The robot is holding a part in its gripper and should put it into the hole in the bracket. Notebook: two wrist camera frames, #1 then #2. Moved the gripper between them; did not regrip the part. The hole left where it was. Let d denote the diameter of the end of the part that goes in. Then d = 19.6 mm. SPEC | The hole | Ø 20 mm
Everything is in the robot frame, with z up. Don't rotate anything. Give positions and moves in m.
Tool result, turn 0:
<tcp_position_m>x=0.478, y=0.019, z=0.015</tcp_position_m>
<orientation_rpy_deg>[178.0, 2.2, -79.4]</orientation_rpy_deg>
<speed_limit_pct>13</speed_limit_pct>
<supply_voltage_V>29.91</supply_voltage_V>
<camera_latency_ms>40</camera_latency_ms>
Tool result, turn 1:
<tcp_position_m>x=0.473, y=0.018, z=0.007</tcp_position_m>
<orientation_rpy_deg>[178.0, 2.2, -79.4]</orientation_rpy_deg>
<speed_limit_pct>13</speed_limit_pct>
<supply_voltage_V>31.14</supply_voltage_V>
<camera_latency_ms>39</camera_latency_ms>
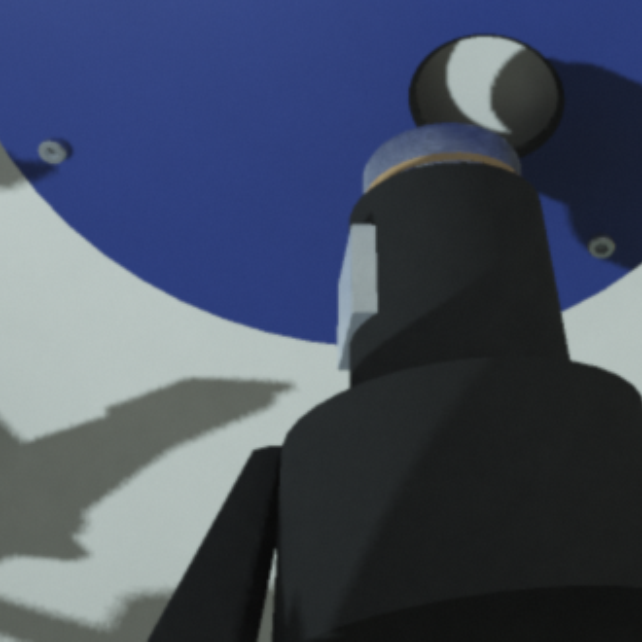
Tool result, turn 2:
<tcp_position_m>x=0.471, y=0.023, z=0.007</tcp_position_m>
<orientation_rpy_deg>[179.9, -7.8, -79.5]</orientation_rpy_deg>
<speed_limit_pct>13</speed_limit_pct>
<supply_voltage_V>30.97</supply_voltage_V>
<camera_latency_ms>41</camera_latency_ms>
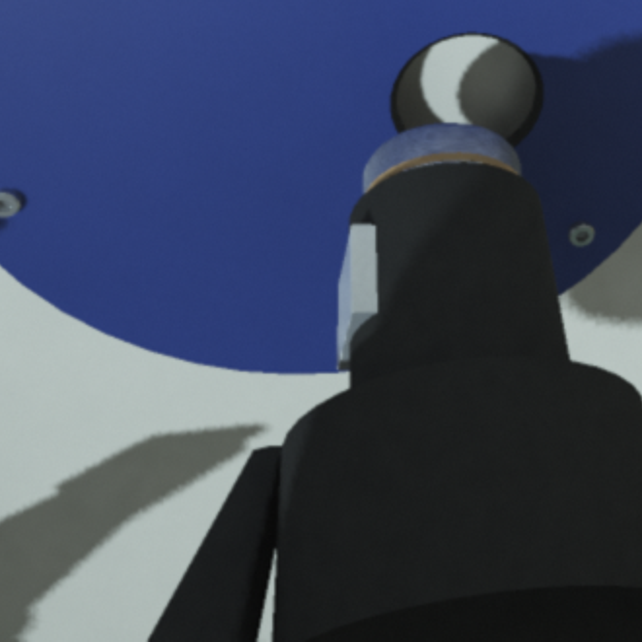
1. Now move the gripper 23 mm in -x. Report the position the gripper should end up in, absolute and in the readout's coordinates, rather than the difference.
x=0.448, y=0.023, z=0.007
